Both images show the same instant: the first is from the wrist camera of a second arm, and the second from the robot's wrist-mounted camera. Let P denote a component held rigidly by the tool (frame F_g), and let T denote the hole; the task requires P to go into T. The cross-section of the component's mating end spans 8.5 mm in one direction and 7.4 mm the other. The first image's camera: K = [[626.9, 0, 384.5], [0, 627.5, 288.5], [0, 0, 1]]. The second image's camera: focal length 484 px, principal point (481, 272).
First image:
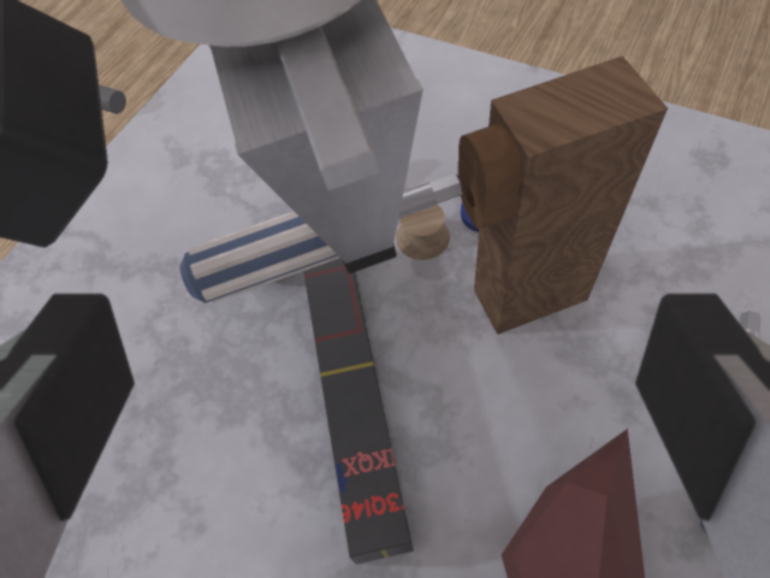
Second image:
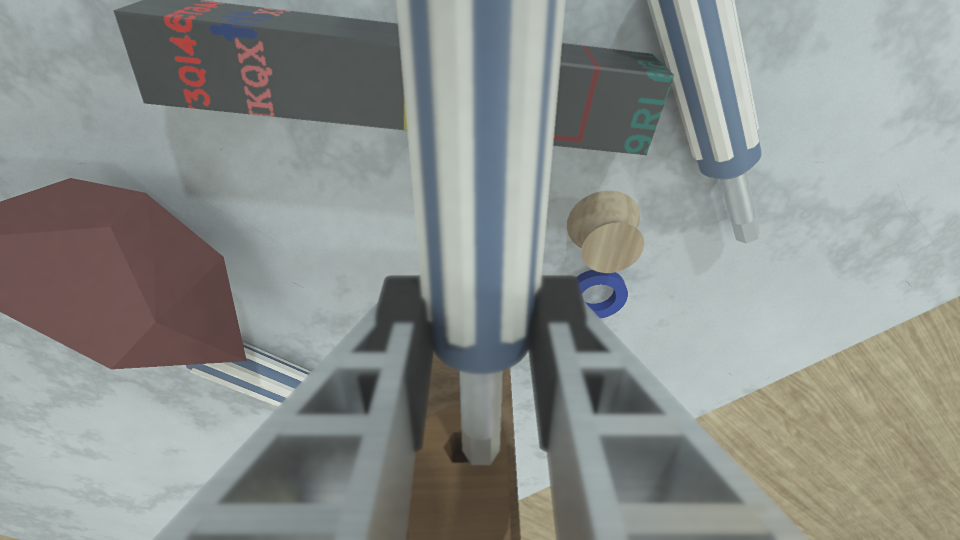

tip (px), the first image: (459, 184)
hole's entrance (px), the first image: (469, 196)
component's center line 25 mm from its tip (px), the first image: (392, 208)
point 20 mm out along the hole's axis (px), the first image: (416, 214)
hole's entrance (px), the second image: (462, 446)
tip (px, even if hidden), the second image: (481, 451)
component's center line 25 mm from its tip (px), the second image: (481, 375)
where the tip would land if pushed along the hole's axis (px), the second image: (481, 456)
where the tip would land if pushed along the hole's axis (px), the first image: (464, 182)
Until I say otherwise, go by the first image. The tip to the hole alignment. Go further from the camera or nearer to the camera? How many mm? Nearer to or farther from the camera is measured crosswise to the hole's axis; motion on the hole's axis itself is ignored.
0 mm
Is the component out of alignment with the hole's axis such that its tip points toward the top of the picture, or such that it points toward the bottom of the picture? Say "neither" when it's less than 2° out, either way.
neither
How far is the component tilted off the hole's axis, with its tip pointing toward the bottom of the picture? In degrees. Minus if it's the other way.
-0.3
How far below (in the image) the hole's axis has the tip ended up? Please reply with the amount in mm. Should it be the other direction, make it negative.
-5
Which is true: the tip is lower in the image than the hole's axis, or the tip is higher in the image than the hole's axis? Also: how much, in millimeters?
5 mm higher
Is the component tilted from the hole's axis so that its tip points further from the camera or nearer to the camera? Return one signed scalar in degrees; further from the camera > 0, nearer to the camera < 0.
-5.2
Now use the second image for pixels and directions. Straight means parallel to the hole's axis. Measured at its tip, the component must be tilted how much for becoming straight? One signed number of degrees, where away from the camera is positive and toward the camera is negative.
+4.1°
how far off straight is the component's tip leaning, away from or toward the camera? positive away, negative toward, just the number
-4.1°
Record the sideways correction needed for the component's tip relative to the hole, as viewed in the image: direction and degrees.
Right, 3.2°
